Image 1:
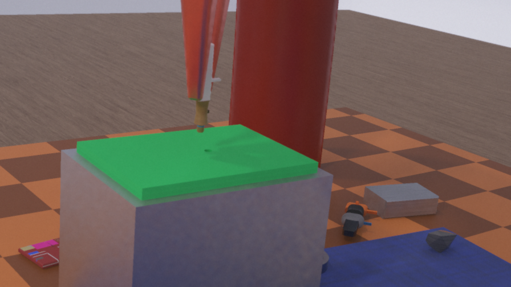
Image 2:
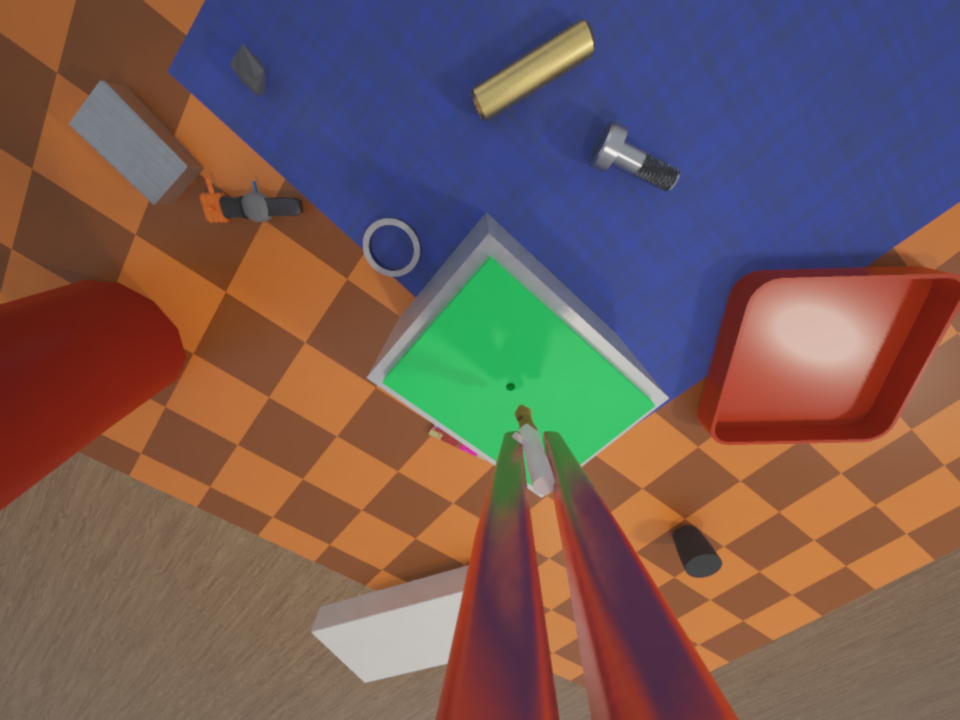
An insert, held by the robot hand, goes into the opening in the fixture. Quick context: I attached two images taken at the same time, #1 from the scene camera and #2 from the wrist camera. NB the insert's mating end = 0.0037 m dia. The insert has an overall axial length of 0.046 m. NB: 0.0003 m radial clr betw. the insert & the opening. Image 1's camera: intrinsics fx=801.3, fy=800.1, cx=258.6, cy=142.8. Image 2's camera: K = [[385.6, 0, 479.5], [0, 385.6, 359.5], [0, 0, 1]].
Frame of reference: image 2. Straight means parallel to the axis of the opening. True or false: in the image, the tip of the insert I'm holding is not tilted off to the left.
False

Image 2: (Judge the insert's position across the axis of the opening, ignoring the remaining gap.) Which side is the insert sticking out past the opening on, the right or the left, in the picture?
right

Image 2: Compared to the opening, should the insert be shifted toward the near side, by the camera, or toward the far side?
Toward the near side, 4.5 mm.

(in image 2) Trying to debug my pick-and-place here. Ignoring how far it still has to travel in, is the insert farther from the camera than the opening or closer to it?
Farther
